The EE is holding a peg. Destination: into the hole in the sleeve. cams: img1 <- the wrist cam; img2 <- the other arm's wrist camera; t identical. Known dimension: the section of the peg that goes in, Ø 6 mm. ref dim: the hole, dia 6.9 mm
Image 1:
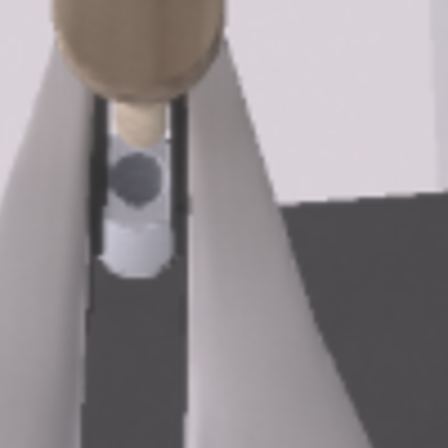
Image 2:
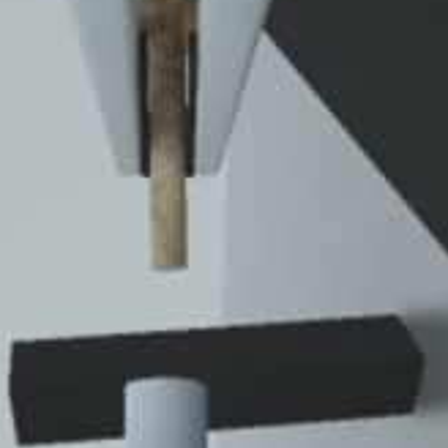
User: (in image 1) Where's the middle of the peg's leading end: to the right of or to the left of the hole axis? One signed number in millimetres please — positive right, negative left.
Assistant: +0.4
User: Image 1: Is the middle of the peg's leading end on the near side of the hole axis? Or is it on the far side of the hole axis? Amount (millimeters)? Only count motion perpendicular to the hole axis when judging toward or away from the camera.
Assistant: 0.3 mm to the far side
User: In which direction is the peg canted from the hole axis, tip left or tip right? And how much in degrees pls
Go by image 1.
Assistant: 1° right
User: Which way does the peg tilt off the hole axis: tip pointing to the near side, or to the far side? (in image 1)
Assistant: Far side
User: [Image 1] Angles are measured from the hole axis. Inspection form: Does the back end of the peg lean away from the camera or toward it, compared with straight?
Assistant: The back end leans 8° toward the camera.
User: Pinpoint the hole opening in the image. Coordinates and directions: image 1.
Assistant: (137, 177)
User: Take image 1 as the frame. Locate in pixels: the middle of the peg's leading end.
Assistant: (141, 121)
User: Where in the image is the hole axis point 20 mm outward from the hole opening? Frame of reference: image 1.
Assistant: (138, 122)
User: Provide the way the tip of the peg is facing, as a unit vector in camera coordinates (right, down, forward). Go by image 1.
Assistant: [0.02, 0.39, 0.92]
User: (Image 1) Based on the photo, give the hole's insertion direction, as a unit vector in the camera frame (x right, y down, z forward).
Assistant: [0.00, 0.50, 0.86]
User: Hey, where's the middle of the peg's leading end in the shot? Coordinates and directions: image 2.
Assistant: (169, 268)
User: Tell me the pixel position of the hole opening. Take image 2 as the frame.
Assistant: (166, 384)
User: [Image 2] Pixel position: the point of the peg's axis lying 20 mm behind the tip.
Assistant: (167, 148)
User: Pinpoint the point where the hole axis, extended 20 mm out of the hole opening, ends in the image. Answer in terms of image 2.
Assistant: (166, 264)
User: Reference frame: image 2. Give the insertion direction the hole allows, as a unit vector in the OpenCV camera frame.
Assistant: [0.00, 0.99, -0.12]
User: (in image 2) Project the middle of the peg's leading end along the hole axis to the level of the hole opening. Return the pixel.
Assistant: (169, 384)
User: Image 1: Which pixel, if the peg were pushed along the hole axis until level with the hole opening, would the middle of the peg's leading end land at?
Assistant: (140, 175)
